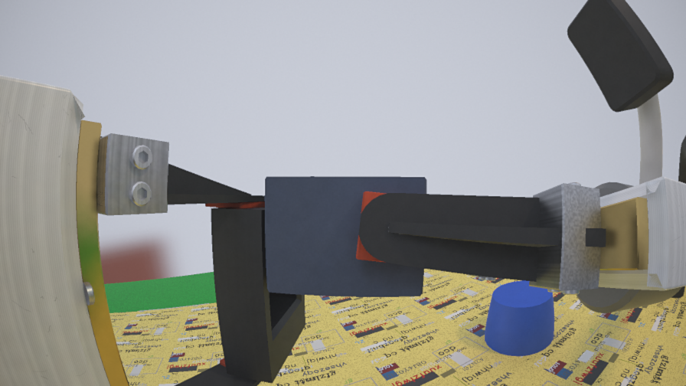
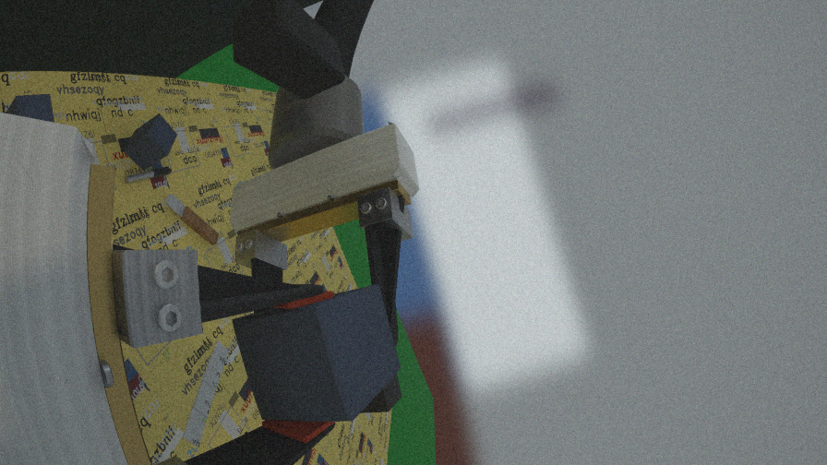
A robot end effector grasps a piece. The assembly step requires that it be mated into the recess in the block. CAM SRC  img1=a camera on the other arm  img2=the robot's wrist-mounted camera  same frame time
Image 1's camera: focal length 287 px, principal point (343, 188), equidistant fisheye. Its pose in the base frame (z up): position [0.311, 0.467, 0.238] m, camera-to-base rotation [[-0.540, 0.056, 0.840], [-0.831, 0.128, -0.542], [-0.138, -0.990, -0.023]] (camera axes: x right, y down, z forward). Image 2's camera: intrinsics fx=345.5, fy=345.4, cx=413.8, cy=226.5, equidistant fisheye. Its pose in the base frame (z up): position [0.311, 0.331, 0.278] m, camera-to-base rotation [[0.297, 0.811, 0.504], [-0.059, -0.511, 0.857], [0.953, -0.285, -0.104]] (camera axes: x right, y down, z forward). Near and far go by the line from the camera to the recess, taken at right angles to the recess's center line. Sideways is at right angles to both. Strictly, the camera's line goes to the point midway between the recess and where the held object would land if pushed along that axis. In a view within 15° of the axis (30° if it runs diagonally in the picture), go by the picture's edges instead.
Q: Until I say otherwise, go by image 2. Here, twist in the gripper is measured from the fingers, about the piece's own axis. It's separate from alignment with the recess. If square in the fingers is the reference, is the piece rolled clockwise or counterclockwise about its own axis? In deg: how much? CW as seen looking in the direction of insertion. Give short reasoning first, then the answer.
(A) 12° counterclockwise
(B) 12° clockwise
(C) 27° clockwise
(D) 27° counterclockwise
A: Across its leading end, its midline runs from (341, 294) to (362, 370)
Square in the fingers, that would run from (349, 293) to (354, 370)
So it's rolled about 12° counterclockwise
Answer: A
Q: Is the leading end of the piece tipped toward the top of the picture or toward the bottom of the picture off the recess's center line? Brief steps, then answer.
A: Leading end at (351, 333)
30 mm back along its center line: (316, 352)
If it were straight, that would be at (315, 349)
The difference has a component of 3.7 px toward the bottom of the picture
At about 2.78 px/mm, that's 3.7 / 2.78 = 1.3 mm
Its tail end leans asin(1.3 / 30) = 2° that way, so its leading end points toward the top of the picture
Answer: up
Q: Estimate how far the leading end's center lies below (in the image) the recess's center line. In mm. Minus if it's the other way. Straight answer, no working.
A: -4.6
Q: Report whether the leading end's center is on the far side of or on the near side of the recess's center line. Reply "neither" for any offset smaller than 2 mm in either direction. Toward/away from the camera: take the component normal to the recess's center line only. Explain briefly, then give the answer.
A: Image 2: leading end at (351, 333), recess at (321, 358)
Image 1: leading end at (280, 228), recess at (287, 271)
Let g be the gap along the axis, d the offset away from image 2's camera, and s the offset downward in image 2
s ≈ -4.6 mm
In image 2 it looks -17.1 mm out along the axis: 0.58 g + 0.81 d + 0.02 s = -17.1
In image 1 it looks -3.6 mm out along the axis: 0.96 g + 0.16 d + 0.25 s = -3.6
Solving: g = 1.1 mm, d = -21.8 mm
Answer: near side
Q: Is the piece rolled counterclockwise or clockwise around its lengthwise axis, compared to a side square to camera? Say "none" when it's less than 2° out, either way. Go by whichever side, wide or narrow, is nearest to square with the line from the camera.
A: clockwise
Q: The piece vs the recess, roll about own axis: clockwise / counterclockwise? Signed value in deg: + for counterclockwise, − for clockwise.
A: +1
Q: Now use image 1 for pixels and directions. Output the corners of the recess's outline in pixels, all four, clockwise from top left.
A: (268, 230), (299, 219), (300, 298), (273, 334)
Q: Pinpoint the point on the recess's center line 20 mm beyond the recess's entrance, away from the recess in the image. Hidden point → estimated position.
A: (334, 274)
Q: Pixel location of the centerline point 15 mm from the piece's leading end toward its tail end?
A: (320, 229)
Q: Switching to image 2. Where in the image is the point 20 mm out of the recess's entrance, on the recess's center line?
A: (297, 370)
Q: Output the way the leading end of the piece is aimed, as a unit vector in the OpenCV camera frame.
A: [0.26, 0.04, 0.96]
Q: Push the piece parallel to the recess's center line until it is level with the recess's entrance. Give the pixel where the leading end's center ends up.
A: (352, 332)
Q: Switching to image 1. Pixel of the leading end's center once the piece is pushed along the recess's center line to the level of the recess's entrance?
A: (278, 228)
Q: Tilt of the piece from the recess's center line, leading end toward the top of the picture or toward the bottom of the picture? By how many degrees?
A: 1° down
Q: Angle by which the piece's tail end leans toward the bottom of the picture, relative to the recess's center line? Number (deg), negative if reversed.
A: -1
